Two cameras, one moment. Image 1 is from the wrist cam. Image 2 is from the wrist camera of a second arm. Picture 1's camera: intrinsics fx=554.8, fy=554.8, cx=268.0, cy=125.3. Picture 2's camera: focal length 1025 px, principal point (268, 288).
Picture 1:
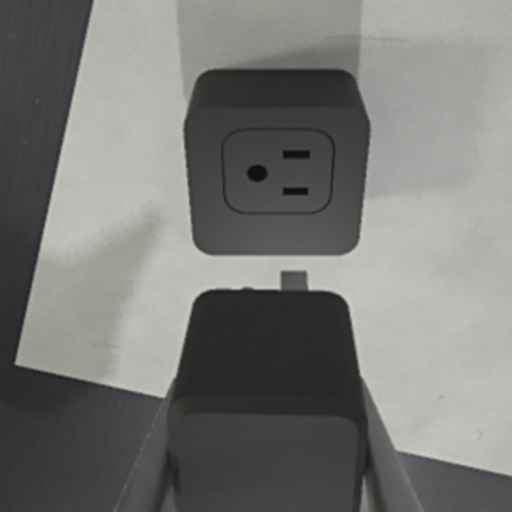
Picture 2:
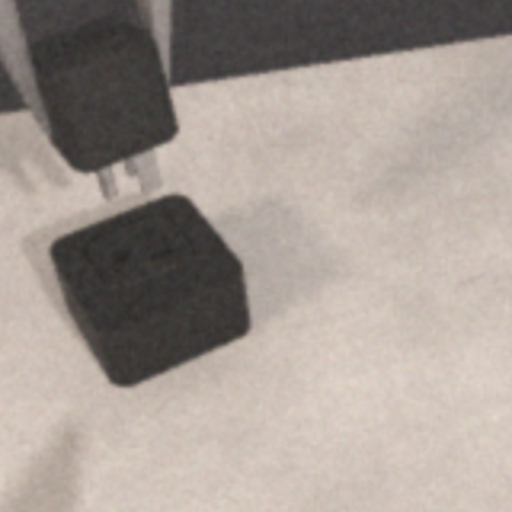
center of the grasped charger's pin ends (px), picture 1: (272, 293)
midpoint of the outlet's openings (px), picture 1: (277, 173)
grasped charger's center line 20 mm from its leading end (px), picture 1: (270, 355)
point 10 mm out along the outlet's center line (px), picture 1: (278, 194)
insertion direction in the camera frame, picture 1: [0.00, -0.49, 0.87]
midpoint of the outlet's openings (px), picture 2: (139, 249)
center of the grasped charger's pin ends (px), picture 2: (129, 188)
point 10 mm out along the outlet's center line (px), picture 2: (133, 225)
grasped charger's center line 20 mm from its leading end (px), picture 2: (111, 129)
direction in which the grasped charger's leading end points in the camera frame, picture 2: [0.18, 0.79, 0.59]
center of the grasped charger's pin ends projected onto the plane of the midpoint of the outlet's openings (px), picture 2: (148, 272)
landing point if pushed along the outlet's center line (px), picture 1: (271, 208)
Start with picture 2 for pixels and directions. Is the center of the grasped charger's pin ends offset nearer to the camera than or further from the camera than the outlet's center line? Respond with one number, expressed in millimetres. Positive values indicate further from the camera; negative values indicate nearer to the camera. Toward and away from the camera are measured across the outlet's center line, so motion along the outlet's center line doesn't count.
-12.4
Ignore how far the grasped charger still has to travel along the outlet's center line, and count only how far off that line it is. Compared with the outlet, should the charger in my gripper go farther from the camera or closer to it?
It should go farther from the camera.
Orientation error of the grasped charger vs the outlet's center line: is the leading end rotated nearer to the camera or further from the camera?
nearer
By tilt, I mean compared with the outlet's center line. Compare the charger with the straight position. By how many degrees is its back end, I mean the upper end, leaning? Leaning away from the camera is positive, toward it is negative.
+7°
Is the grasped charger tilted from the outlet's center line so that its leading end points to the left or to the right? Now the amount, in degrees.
3 deg right
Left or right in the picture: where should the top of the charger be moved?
Right
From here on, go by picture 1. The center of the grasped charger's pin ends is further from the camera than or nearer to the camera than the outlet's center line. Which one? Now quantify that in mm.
12.3 mm further
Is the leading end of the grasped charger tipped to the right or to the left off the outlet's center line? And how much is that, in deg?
1 deg right
